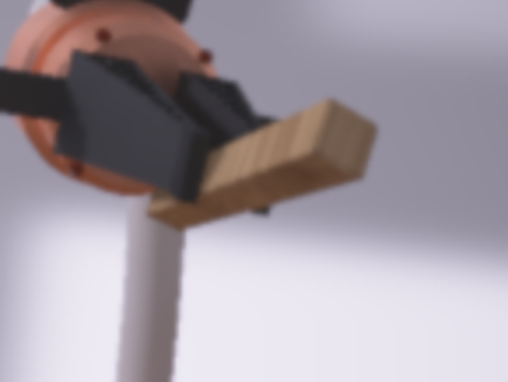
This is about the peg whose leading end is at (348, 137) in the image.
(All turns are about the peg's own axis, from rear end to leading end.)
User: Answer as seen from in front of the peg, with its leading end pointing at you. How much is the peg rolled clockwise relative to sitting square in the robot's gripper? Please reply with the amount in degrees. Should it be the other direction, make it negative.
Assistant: 16.3

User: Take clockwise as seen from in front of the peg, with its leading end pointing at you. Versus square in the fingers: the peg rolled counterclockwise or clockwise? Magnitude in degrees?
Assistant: Clockwise, 16.3°

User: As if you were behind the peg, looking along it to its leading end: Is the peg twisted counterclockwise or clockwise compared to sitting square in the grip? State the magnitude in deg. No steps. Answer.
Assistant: Counterclockwise, 16.3°
